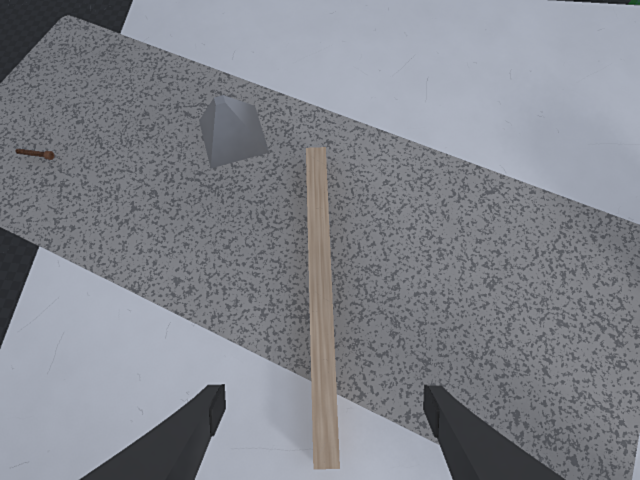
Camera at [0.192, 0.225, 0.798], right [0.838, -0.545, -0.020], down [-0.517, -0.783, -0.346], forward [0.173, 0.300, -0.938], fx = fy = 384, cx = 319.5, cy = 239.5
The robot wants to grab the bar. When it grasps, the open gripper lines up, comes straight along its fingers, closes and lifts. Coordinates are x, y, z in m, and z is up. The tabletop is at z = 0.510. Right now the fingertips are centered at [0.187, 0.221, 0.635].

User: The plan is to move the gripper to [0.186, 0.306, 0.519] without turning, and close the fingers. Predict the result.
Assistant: A finger hits the bar on the way in.

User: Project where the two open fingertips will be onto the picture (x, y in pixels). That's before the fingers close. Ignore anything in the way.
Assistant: [209, 288] and [314, 288]
